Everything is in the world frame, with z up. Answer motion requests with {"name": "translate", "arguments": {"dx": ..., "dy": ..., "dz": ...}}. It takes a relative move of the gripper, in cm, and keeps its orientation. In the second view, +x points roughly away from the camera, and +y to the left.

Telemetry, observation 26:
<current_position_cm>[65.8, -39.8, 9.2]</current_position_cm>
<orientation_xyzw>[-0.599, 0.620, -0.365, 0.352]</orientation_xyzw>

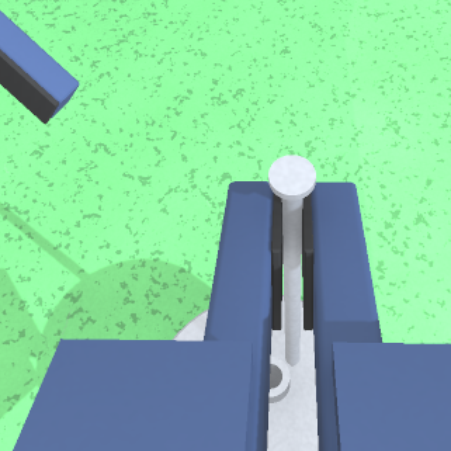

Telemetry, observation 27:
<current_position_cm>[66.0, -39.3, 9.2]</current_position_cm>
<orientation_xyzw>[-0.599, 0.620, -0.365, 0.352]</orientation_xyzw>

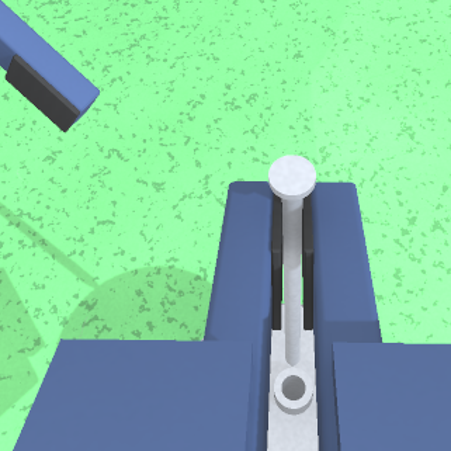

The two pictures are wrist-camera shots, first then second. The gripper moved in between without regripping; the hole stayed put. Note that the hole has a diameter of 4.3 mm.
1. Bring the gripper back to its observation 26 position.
{"name": "translate", "arguments": {"dx": -0.2, "dy": -0.5, "dz": 0.0}}
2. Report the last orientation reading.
[-0.599, 0.620, -0.365, 0.352]
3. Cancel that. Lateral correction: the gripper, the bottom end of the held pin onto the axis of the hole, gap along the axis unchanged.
{"name": "translate", "arguments": {"dx": 0.0, "dy": 0.0, "dz": 0.0}}
